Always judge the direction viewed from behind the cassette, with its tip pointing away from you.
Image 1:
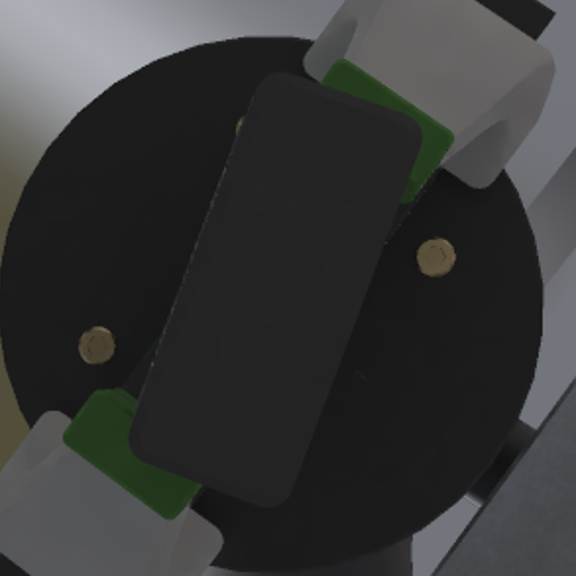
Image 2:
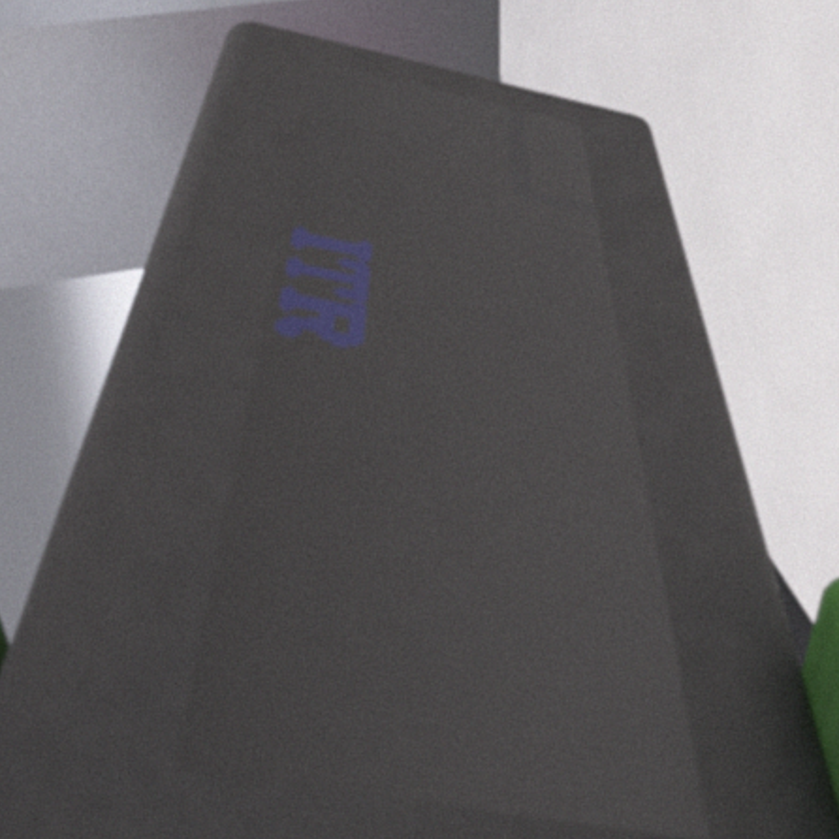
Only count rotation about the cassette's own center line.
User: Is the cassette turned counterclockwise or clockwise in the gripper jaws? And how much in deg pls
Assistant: Clockwise, 15.6 deg
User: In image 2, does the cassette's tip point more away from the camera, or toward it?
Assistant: Away
